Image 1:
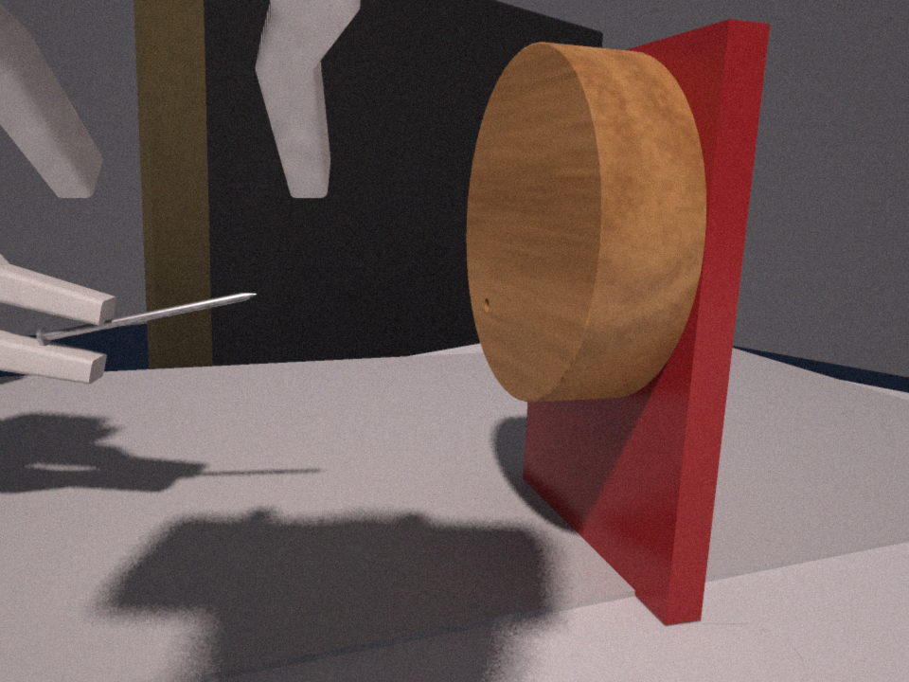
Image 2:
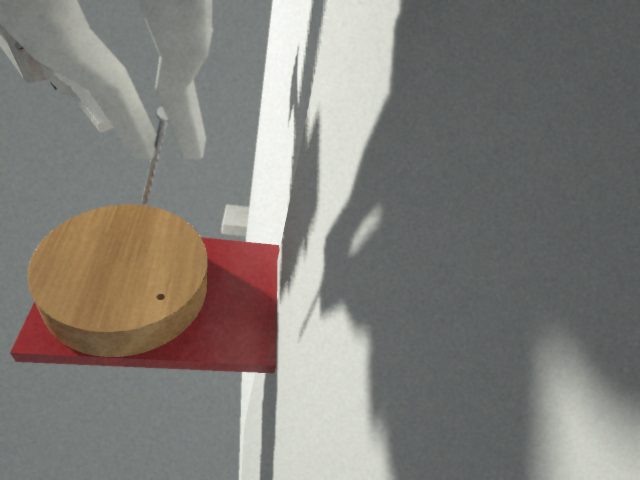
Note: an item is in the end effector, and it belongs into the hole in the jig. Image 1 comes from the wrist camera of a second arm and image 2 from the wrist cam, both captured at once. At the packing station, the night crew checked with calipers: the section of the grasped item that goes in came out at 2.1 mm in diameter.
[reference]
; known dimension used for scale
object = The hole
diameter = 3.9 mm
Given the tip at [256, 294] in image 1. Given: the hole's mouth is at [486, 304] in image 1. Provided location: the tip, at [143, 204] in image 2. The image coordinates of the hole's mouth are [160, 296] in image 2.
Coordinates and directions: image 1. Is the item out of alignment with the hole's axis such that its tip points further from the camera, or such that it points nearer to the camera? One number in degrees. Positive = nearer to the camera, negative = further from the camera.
18
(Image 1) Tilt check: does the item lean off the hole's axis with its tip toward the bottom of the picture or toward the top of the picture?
Up
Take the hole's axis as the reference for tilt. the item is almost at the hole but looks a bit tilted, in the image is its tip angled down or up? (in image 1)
its tip is angled up.
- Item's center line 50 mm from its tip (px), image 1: [64, 333]
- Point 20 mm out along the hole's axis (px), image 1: [416, 305]
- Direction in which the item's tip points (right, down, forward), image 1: [0.98, -0.20, -0.02]
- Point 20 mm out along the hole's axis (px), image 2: [158, 272]
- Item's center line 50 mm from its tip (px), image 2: [162, 125]
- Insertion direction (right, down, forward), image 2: [-0.20, 0.67, 0.71]
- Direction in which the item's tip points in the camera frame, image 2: [-0.43, 0.41, 0.80]
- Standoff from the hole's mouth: 62 mm
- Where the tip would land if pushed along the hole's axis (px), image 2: [153, 295]
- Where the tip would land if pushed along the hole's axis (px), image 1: [487, 293]
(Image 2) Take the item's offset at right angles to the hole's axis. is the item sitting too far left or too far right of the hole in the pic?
too far left
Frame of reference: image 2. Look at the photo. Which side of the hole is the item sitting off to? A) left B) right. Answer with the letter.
A
